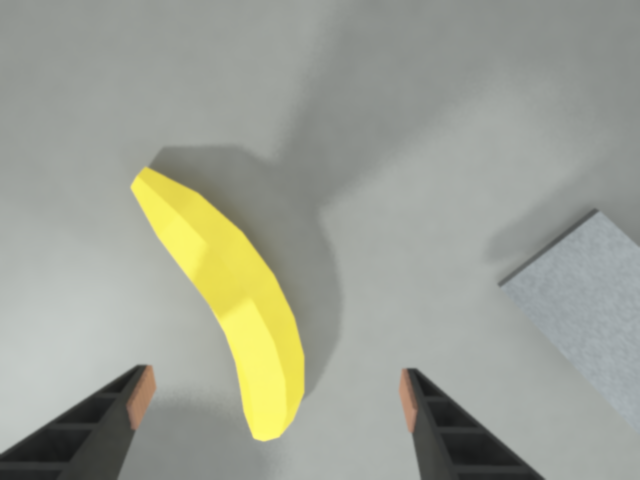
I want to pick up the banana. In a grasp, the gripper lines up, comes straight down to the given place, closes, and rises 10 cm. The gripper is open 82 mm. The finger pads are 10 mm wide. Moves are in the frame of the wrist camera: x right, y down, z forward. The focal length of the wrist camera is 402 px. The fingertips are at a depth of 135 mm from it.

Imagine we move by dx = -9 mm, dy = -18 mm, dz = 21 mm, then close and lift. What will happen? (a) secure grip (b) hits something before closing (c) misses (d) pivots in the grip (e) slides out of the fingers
a

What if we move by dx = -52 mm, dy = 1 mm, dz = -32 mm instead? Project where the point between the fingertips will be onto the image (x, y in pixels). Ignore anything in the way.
(60, 425)

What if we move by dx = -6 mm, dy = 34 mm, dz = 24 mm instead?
(269, 442)
